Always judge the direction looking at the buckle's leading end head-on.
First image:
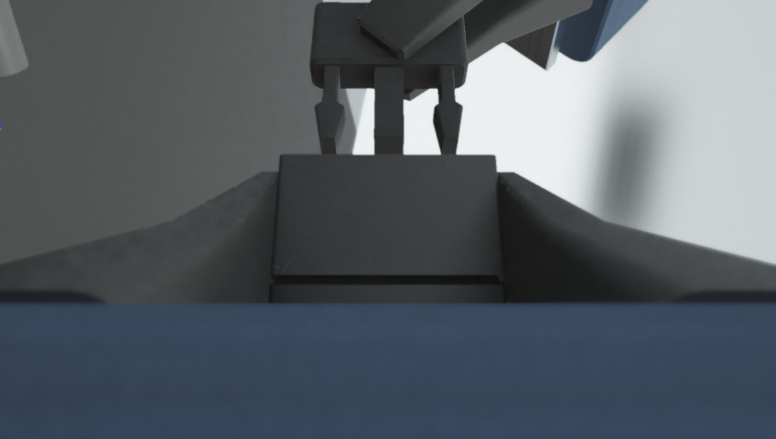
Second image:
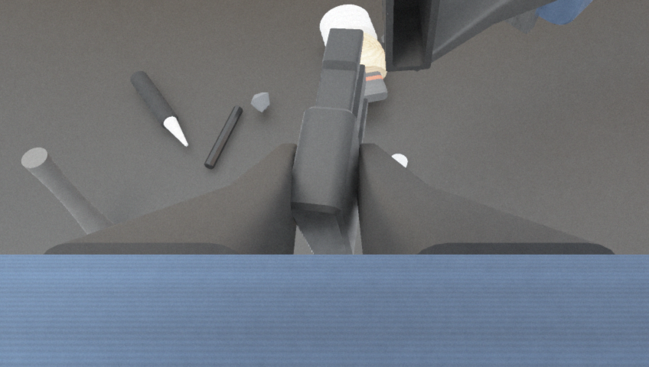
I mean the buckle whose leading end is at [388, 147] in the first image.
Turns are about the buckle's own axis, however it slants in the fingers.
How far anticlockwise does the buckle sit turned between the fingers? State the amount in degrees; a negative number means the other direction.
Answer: -6.4
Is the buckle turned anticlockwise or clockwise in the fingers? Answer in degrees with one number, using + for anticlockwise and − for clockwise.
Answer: -6.4
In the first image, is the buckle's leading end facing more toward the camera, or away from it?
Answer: Toward
